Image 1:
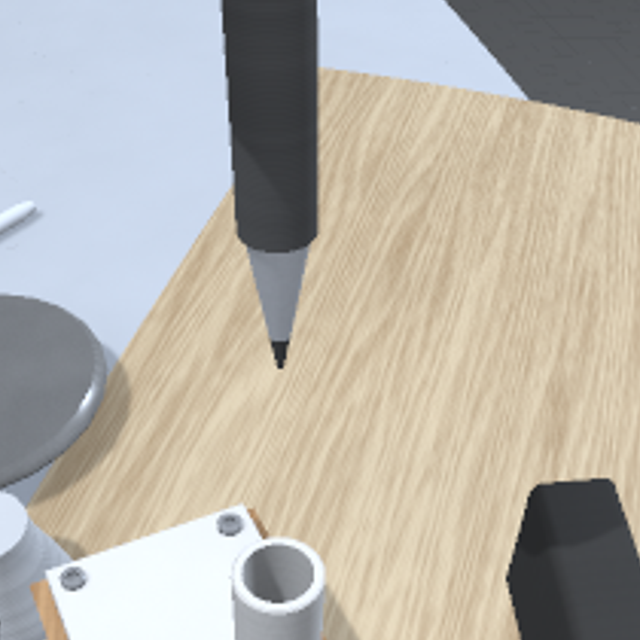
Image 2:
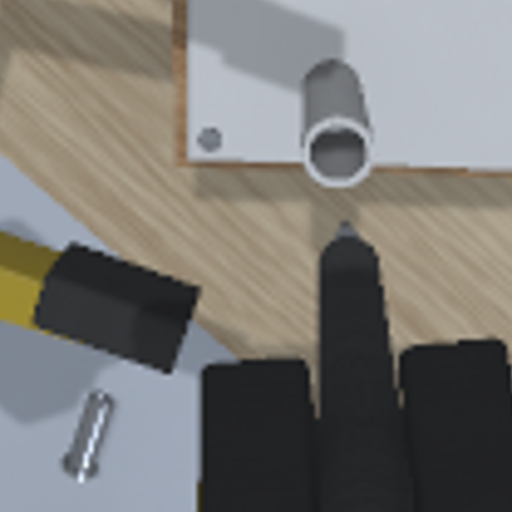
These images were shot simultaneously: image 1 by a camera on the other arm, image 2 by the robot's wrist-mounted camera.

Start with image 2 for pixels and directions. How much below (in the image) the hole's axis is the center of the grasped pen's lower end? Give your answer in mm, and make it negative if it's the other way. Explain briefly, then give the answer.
Leading end at (345, 222), hole at (338, 153)
Gap along the axis ≈ 40.3 mm
Pushed straight in, it lands at (339, 157)
Its miss has a component of 4.4 px down in the image
Scale that way ≈ 5.13 px/mm
Offset = 4.4 / 5.13 = 0.9 mm
=> 0.9
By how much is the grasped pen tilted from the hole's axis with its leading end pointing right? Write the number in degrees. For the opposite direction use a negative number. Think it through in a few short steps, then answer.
Leading end at (345, 222)
50 mm back along its center line: (355, 354)
If it were straight, that would be at (357, 354)
The difference has a component of 2.4 px left
At about 8.58 px/mm, that's 2.4 / 8.58 = 0.3 mm
Its back end leans asin(0.3 / 50) = 0° that way
=> 0
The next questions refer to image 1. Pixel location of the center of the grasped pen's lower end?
(280, 366)
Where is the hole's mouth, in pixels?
(278, 573)
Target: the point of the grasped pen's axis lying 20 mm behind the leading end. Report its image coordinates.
(277, 225)
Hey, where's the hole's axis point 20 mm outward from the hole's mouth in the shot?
(276, 483)
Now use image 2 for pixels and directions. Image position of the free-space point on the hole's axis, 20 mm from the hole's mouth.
(341, 182)
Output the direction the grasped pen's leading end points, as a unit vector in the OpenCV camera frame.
[0.04, -0.43, 0.90]
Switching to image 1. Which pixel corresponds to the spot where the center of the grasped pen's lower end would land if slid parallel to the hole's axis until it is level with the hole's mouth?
(282, 570)
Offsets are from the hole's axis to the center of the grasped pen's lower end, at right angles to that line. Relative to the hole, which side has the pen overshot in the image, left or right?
Right
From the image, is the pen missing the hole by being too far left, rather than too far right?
No
